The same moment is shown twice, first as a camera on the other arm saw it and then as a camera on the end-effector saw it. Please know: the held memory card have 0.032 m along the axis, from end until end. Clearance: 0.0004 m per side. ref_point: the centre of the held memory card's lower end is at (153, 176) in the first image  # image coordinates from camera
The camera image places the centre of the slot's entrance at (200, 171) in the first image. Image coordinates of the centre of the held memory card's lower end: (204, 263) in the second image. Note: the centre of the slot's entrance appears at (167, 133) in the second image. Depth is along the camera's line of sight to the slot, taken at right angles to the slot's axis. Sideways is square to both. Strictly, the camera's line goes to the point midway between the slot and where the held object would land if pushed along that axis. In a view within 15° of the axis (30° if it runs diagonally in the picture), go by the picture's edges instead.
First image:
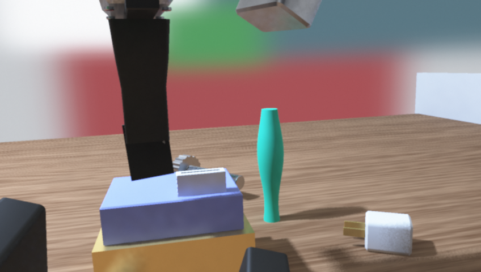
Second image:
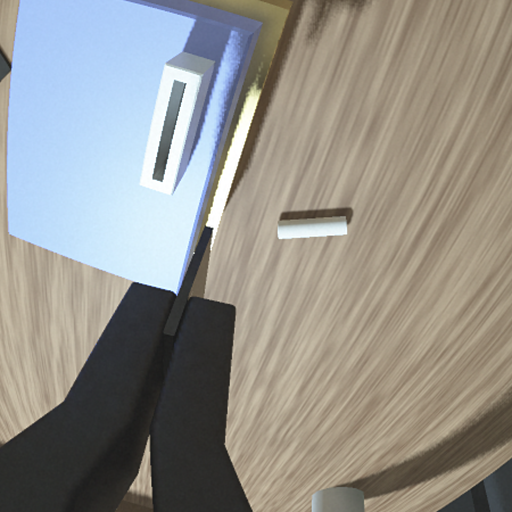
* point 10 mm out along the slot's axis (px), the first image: (199, 155)
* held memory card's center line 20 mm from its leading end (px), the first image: (147, 142)
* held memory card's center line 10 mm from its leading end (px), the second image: (194, 292)
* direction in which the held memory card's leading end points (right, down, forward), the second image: [0.10, -0.53, 0.84]
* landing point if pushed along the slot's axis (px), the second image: (207, 254)
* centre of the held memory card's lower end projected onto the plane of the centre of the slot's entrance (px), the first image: (153, 183)

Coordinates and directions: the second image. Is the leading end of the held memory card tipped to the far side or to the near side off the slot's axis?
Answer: near side

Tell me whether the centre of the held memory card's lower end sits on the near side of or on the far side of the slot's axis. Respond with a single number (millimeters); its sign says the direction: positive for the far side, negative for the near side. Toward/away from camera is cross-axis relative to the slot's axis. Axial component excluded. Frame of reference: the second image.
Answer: 25.4

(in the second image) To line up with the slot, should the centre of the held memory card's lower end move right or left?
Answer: left

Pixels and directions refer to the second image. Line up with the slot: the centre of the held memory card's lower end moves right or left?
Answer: left

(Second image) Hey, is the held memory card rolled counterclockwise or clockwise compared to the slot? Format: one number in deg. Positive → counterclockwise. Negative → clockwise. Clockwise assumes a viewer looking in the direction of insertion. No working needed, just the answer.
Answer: 6

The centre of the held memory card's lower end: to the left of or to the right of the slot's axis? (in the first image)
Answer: left
